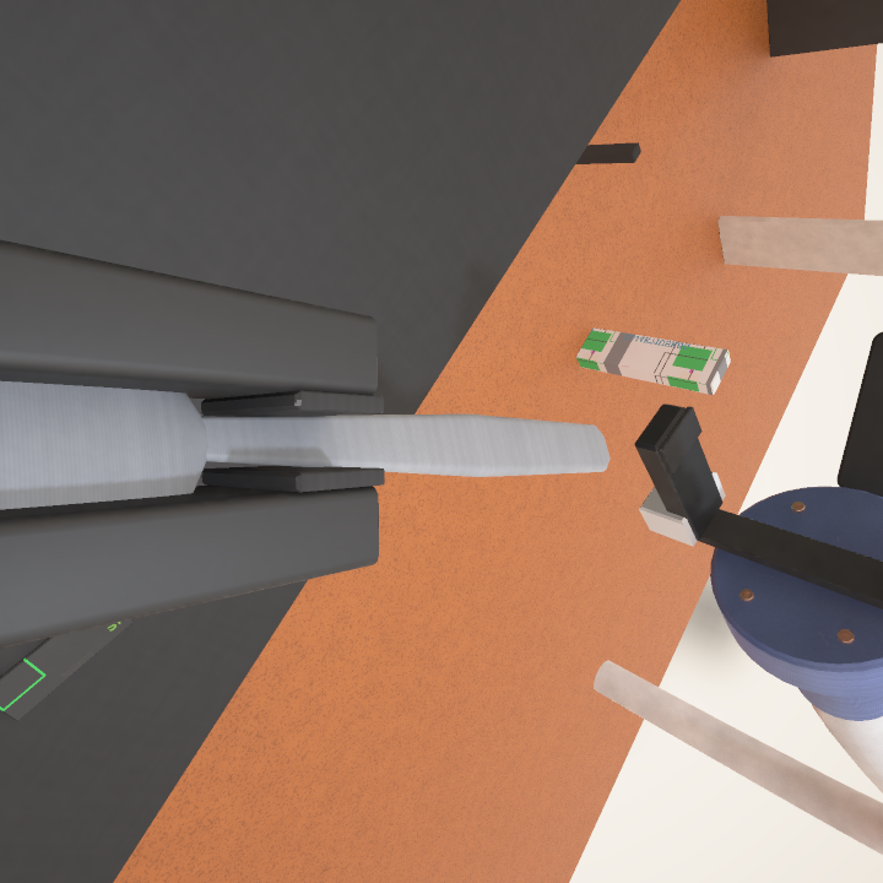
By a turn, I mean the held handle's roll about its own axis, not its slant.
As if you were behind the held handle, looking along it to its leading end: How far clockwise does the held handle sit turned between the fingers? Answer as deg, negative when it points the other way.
-16
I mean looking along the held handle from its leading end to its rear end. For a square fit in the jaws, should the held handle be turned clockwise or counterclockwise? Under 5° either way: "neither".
Counterclockwise
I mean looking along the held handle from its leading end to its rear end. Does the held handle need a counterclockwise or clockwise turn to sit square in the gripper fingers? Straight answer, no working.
Counterclockwise
